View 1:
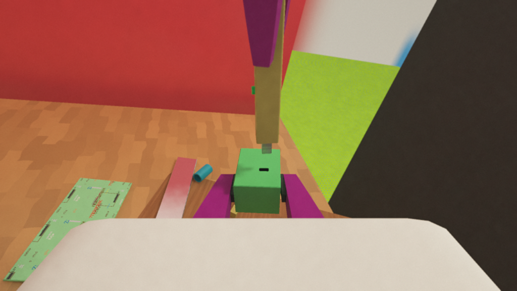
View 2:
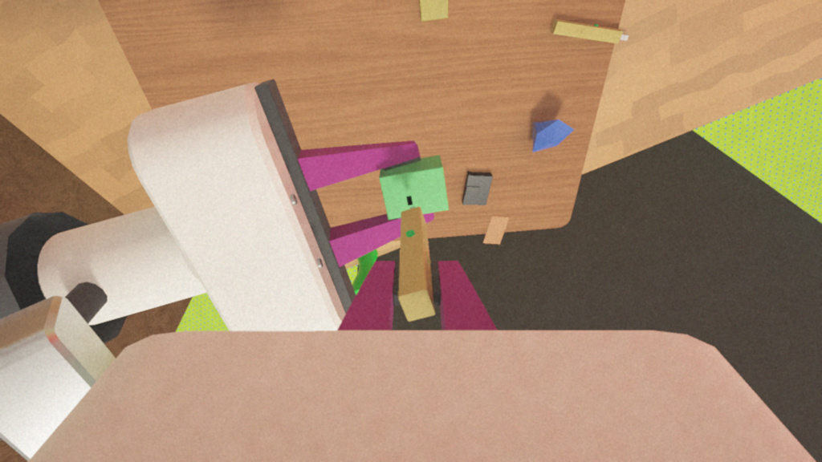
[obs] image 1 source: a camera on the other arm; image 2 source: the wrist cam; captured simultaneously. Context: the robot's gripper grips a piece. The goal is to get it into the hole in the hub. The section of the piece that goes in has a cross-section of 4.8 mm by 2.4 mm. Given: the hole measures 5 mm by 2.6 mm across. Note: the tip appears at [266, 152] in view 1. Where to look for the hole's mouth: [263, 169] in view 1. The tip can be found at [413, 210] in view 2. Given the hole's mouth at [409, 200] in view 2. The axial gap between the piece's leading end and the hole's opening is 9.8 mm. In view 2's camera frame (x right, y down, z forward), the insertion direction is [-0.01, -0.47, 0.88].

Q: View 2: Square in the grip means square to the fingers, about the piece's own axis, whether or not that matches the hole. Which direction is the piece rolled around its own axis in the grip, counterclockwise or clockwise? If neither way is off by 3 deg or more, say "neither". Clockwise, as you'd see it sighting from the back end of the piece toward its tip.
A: Counterclockwise
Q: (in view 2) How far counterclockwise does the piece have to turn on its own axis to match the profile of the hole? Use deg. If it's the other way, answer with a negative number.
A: -7.5
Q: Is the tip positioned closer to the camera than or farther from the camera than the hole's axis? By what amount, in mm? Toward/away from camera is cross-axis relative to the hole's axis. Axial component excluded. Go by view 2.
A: Farther, 1 mm
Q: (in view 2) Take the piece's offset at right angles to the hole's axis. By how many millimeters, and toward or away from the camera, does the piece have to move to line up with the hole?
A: 1 mm toward the camera.
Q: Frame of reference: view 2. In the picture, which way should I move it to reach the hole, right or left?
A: left
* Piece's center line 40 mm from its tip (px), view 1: [267, 72]
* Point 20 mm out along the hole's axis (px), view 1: [264, 137]
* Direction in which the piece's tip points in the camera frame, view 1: [0.01, 0.81, 0.58]
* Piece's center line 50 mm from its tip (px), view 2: [415, 270]
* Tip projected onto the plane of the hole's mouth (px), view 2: [413, 202]
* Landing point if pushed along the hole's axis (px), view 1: [266, 167]
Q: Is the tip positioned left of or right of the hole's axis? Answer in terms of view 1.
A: Right
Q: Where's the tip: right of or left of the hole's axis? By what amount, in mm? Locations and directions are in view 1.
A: Right, 1 mm
